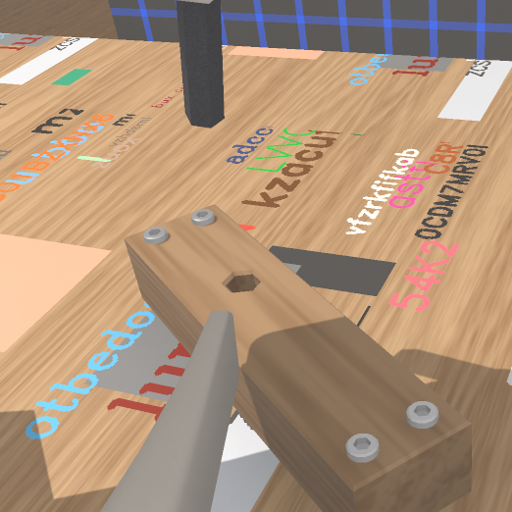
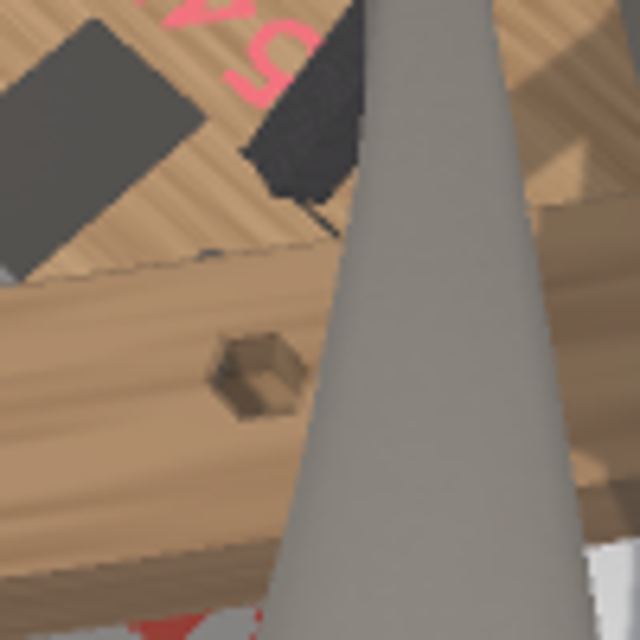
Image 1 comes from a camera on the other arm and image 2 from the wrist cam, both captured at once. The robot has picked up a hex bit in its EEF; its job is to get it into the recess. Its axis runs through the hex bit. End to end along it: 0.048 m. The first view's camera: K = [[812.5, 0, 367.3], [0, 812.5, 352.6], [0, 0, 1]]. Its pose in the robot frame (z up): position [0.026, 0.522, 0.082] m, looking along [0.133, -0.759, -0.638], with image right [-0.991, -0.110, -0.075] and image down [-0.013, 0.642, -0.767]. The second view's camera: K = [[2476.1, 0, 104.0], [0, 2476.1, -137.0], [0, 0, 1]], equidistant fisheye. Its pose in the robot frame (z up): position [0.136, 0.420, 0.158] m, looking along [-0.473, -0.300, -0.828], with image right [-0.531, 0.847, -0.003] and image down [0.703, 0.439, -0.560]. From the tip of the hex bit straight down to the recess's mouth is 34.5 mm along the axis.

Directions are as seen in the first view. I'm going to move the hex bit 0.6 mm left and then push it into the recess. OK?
No. That move goes the wrong way. Tilt the hex bit's top 7° left and 18° away from the camera, pivoting on its leading end. Turn it 9° counterclockwise, as seen from its top. Move the hex bit 0.6 mm right. Then slide it straight in.
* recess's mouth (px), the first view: (242, 281)
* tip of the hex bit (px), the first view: (204, 117)
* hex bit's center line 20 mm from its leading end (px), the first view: (198, 12)
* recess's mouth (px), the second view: (261, 371)
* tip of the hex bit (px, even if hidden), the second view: (293, 161)
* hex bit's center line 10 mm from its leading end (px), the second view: (360, 76)
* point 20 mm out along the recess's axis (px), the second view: (277, 255)
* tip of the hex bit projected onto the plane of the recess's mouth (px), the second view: (262, 379)
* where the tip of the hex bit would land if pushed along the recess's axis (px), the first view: (240, 282)
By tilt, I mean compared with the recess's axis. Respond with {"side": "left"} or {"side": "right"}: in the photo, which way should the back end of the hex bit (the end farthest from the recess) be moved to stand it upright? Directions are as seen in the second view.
{"side": "left"}
